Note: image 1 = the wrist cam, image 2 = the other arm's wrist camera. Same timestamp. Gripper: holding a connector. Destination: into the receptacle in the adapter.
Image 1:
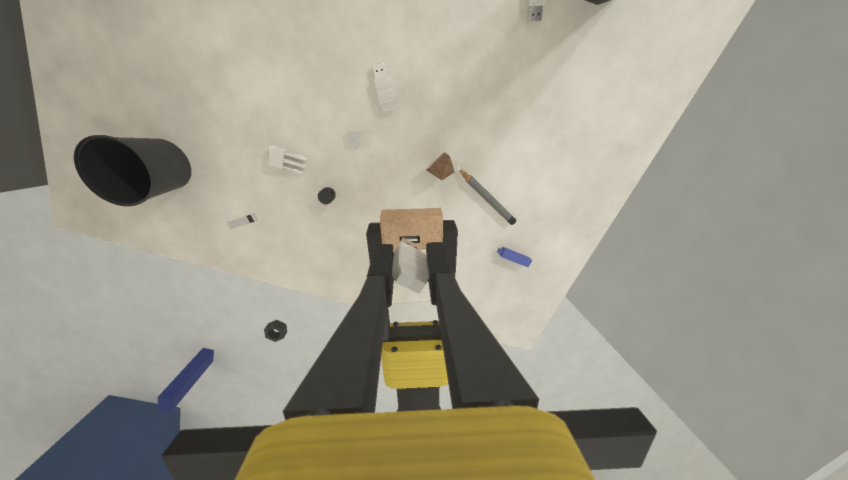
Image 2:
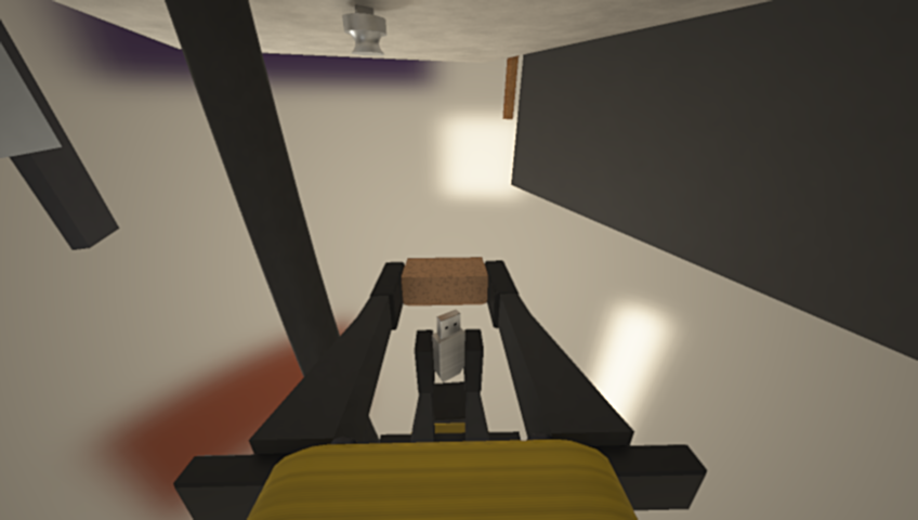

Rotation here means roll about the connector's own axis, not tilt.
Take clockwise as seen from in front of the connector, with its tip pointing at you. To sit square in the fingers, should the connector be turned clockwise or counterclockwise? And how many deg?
Clockwise, 31°
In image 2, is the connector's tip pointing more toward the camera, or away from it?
Toward
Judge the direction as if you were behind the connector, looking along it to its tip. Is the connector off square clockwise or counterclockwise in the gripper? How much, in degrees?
Clockwise, 31°
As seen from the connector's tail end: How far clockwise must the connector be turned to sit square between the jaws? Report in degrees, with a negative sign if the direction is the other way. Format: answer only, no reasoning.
-31
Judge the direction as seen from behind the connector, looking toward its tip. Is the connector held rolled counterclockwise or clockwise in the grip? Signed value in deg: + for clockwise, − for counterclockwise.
+31
